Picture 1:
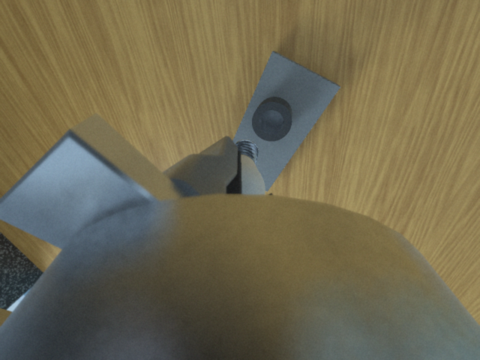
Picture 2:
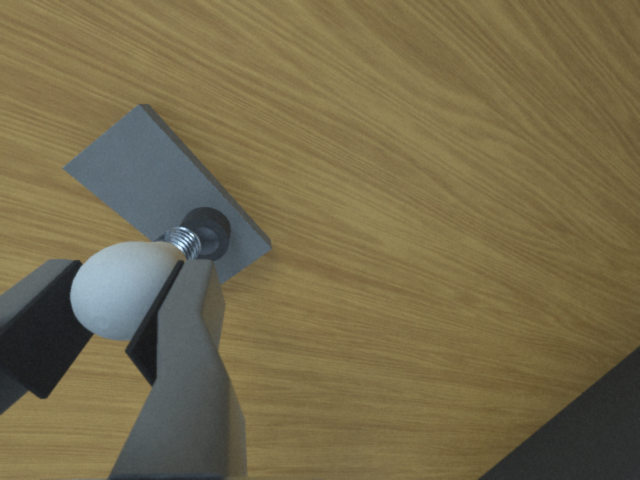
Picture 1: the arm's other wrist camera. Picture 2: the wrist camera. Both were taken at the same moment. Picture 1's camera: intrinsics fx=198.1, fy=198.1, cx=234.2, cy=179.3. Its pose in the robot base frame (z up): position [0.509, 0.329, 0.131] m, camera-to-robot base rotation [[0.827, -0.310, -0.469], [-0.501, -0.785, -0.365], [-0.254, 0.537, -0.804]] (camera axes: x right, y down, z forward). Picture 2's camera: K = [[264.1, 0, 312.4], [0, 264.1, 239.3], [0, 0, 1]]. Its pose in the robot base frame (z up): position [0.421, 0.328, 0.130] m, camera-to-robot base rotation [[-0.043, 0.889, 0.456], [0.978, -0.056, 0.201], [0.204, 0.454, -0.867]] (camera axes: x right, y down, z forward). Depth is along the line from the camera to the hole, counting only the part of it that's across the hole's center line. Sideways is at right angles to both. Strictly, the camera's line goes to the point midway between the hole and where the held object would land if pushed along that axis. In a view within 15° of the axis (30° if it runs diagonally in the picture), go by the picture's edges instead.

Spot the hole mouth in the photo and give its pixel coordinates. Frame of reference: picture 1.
[271, 122]

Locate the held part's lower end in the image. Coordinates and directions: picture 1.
[246, 149]

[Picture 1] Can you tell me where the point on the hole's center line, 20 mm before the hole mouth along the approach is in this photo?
[267, 134]

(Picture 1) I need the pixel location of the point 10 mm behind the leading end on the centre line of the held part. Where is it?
[243, 161]

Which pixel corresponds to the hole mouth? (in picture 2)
[202, 241]

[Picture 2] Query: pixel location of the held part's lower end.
[183, 243]

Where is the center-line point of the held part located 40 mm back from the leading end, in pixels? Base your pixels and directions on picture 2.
[110, 313]

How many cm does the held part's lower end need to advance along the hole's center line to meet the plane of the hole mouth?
2.6 cm

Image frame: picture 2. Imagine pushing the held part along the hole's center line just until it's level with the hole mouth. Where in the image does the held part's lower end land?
[195, 217]

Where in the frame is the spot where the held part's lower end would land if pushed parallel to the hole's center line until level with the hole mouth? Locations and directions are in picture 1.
[254, 133]

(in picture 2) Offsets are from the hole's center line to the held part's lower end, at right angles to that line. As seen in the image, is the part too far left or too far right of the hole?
Too far left

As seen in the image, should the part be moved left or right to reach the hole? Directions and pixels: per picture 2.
Right

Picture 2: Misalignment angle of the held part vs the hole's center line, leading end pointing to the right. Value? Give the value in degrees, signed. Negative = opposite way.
11

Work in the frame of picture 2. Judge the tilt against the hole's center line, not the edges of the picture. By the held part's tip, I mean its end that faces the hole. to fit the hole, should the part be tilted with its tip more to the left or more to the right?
left

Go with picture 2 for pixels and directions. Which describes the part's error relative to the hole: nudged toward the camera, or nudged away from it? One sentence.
It's nudged toward the camera.

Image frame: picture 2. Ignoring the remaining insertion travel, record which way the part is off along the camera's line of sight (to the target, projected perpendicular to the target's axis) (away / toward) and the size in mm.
Toward, 11 mm

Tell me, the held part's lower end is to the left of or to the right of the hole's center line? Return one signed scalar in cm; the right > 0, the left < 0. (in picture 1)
-0.7

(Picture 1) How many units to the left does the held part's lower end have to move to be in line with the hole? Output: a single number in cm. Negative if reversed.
-0.7

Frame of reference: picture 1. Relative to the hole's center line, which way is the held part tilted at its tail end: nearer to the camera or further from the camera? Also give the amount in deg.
Further, 10 degrees

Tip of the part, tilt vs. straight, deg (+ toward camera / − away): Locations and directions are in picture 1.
10°

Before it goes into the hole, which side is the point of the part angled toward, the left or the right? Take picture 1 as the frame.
It's angled toward the left.

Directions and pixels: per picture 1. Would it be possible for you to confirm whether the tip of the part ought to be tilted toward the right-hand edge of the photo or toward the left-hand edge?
It ought to be tilted toward the right-hand edge.
